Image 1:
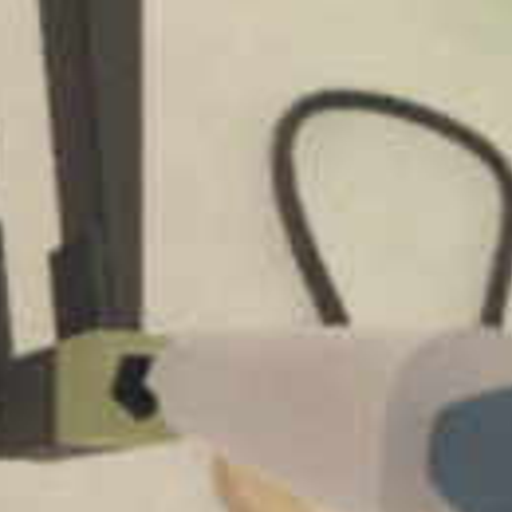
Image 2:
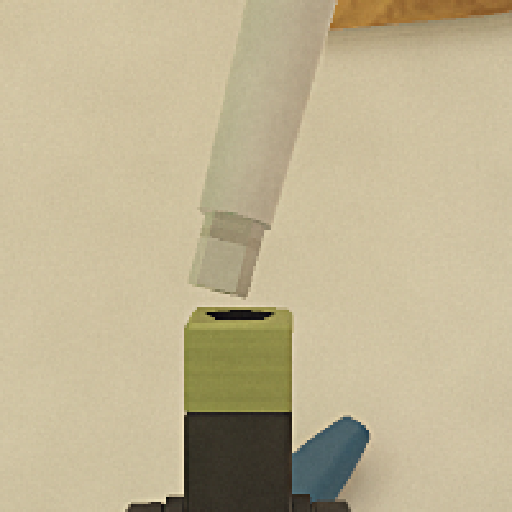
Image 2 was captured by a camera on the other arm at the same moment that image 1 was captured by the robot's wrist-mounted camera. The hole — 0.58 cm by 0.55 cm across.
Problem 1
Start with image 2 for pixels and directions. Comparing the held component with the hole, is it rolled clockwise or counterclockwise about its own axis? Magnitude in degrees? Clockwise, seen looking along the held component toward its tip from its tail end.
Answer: 0°
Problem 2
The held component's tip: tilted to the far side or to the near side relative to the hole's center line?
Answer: near side
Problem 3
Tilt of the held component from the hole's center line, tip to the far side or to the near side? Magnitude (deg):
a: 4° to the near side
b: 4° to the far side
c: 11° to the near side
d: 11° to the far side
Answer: c
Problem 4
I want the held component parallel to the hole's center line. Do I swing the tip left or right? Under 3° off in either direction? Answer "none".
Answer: right
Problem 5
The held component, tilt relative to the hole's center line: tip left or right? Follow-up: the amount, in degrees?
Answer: 14° left
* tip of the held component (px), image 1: (174, 376)
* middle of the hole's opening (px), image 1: (141, 385)
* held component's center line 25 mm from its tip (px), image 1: (287, 404)
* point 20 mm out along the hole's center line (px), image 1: (286, 351)
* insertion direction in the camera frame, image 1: [-0.44, 0.00, 0.90]
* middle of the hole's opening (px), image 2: (240, 315)
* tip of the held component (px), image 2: (216, 290)
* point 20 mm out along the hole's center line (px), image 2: (241, 63)
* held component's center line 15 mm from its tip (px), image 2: (263, 110)
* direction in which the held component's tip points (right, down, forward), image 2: [-0.24, 0.96, -0.13]
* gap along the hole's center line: 2.1 mm
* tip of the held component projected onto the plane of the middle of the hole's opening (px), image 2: (216, 316)
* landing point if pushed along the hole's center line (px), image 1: (161, 379)
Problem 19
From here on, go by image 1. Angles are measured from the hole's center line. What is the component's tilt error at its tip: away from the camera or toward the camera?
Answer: The tip is off by 16° away from the camera.
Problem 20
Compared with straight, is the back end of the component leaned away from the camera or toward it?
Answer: Toward the camera
